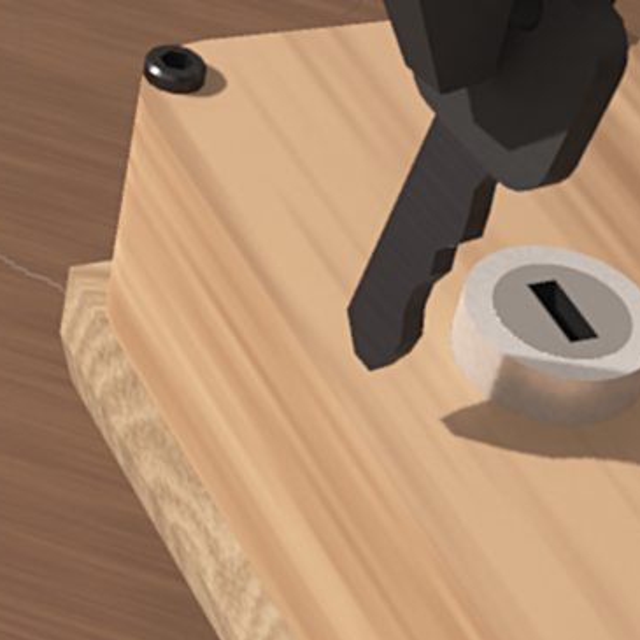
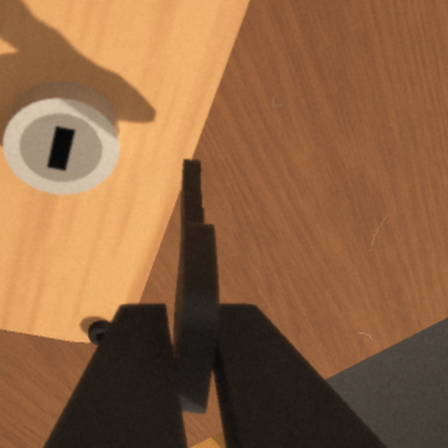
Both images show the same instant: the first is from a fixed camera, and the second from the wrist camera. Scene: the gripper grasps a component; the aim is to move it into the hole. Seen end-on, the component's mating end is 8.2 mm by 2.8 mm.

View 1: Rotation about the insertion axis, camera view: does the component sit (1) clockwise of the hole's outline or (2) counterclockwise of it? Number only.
2
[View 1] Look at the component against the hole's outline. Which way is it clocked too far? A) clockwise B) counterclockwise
B
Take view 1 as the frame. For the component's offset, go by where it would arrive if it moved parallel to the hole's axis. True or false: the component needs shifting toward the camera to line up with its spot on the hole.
False
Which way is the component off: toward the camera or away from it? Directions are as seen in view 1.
Toward the camera, 15.8 mm.
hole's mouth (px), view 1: (562, 311)
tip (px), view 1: (373, 359)
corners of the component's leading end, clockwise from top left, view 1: (354, 353), (376, 347), (391, 365), (369, 371)
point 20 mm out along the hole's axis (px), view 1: (616, 148)
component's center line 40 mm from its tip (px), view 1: (534, 17)
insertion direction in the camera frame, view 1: [-0.25, 0.70, 0.67]
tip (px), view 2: (190, 165)
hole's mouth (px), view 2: (60, 148)
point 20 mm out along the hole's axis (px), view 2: (50, 227)
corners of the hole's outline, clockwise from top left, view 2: (55, 125), (75, 129), (65, 171), (46, 167)
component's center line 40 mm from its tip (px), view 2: (193, 338)
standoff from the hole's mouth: 0.4 mm
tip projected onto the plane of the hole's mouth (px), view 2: (190, 164)
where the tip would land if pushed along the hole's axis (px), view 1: (372, 362)
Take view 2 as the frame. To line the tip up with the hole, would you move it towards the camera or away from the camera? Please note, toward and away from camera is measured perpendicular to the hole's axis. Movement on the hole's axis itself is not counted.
towards
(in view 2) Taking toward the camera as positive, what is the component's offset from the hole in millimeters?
-3.6 mm
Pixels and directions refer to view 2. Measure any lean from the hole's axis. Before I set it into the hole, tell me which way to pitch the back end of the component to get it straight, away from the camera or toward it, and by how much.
Away from the camera by 6.1°
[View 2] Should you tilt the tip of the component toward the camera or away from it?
toward
